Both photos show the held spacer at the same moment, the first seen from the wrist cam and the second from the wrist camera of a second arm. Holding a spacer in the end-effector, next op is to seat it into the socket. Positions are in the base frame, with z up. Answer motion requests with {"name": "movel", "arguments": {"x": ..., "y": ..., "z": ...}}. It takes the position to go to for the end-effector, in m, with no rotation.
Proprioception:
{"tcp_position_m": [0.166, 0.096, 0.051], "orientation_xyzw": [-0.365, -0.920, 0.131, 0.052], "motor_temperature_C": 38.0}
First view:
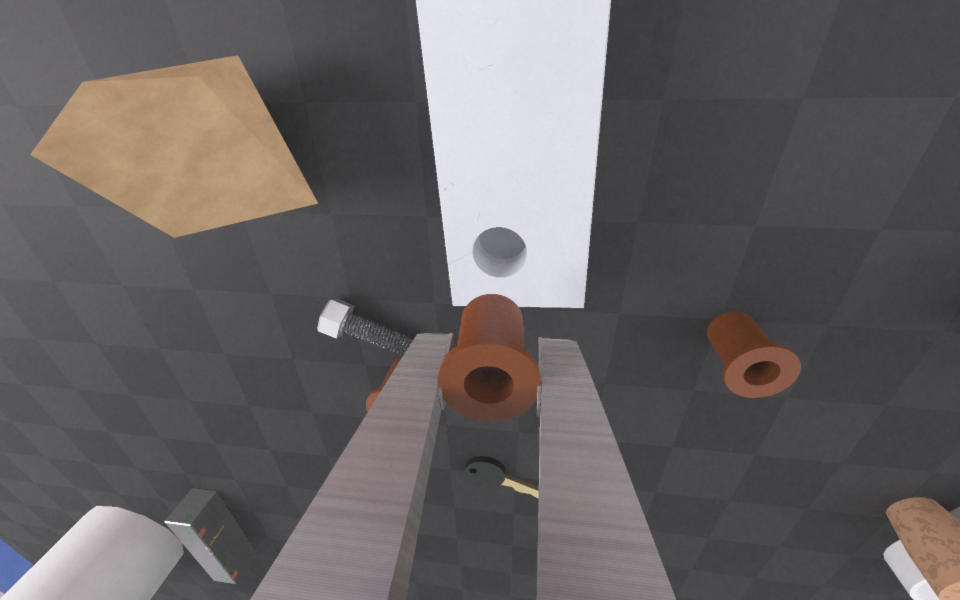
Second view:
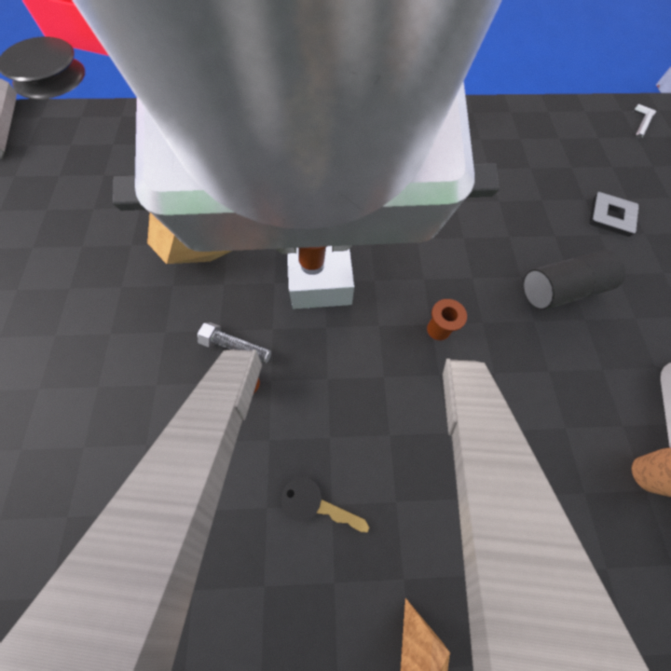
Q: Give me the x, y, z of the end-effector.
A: [0.166, 0.096, 0.051]
